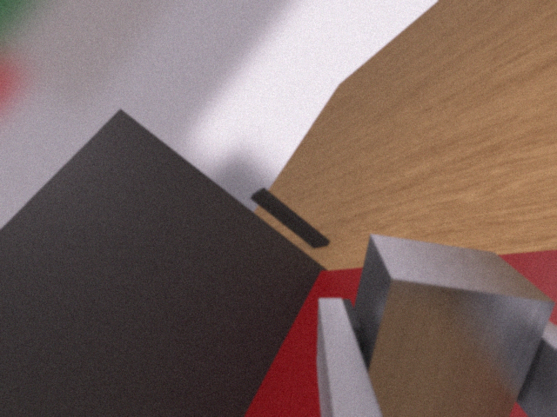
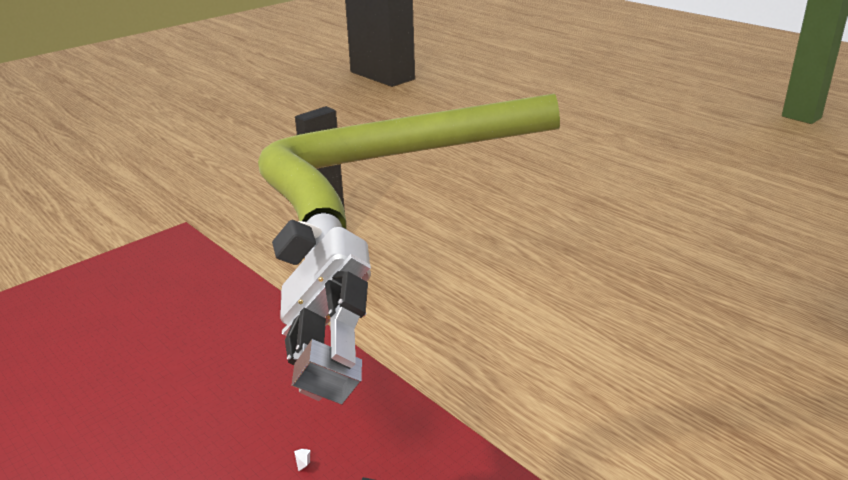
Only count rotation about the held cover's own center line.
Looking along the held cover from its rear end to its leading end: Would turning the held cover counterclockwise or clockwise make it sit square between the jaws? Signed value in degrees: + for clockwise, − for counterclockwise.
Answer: -8

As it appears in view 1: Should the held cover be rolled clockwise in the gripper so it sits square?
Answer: no

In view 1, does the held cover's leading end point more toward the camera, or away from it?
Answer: away

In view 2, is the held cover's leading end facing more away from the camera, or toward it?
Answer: toward
